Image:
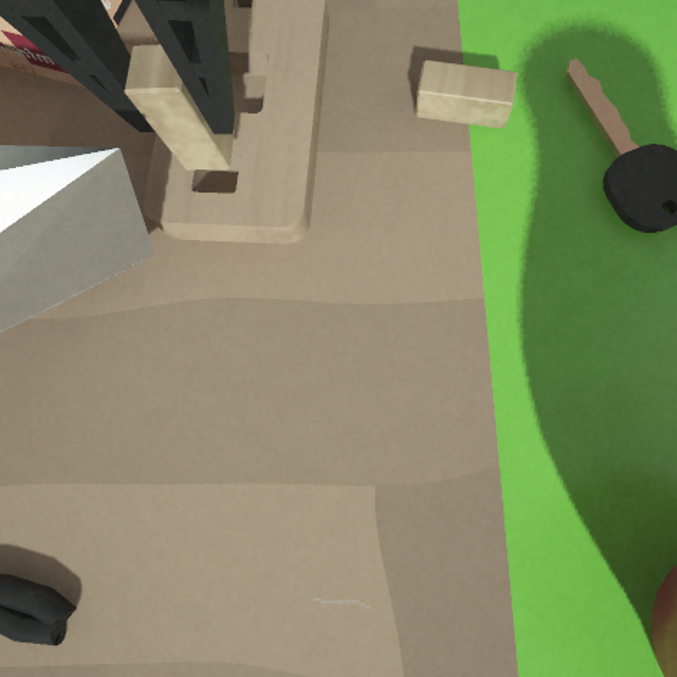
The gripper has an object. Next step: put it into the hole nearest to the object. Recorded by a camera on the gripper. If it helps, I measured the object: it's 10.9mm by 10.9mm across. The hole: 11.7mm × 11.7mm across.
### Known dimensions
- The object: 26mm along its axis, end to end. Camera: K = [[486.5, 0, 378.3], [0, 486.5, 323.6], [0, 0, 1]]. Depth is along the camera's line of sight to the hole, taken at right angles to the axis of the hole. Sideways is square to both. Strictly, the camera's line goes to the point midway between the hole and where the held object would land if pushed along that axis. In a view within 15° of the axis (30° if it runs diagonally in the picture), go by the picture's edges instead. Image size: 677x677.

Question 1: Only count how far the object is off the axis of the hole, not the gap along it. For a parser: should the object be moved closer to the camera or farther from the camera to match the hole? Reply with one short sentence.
It should be moved farther from the camera.

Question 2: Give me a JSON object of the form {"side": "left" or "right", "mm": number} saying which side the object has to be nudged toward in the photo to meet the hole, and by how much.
{"side": "left", "mm": 1.6}

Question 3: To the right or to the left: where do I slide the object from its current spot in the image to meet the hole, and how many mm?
To the left, 1.6 mm

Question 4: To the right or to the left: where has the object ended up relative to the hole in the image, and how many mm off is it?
To the right, 1.6 mm

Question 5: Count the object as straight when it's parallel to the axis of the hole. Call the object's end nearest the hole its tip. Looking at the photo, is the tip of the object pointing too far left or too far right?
It's pointing too far right.

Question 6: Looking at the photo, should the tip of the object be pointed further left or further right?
It should be pointed further left.

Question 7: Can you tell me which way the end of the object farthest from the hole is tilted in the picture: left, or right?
Left

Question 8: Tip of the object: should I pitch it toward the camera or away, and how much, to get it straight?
Away, 2°
